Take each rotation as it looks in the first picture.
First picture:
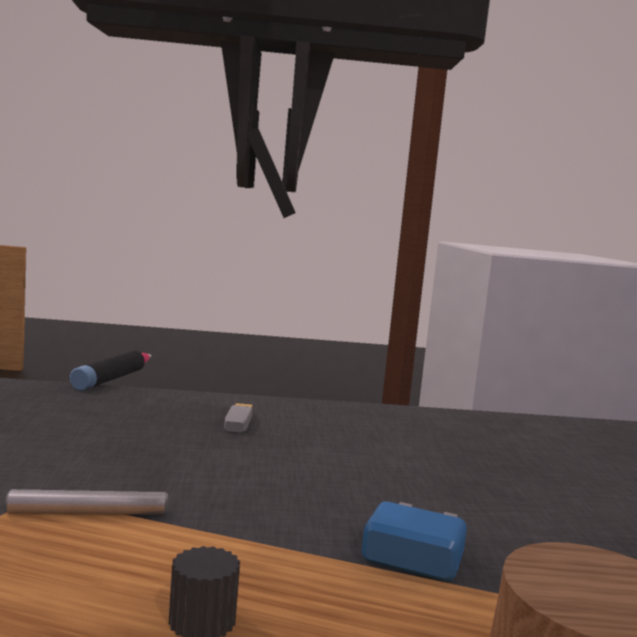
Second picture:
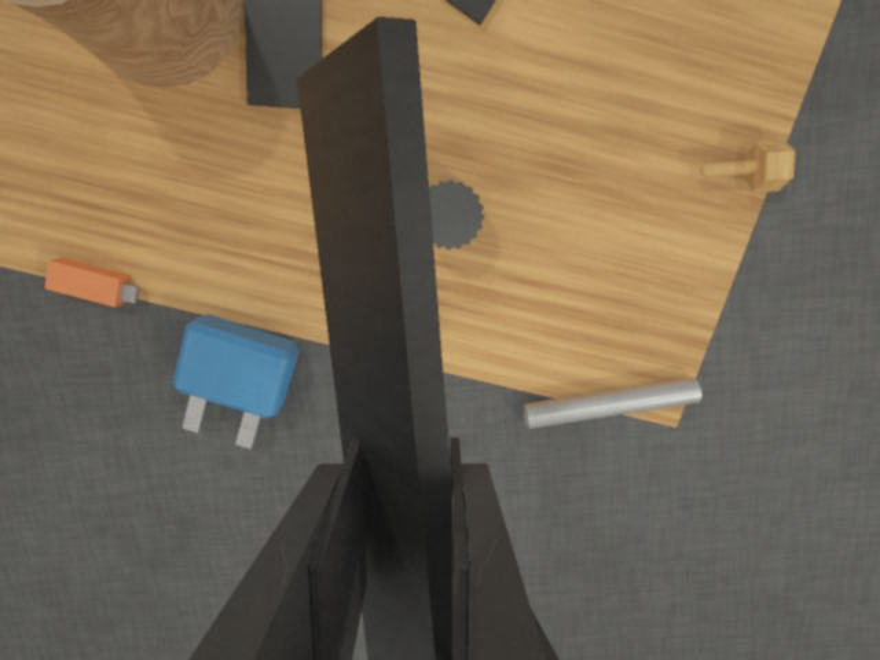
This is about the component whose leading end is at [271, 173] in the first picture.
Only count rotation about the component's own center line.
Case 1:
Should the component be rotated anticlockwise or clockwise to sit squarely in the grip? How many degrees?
29.0 degrees clockwise
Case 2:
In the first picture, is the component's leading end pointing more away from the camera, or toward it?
toward
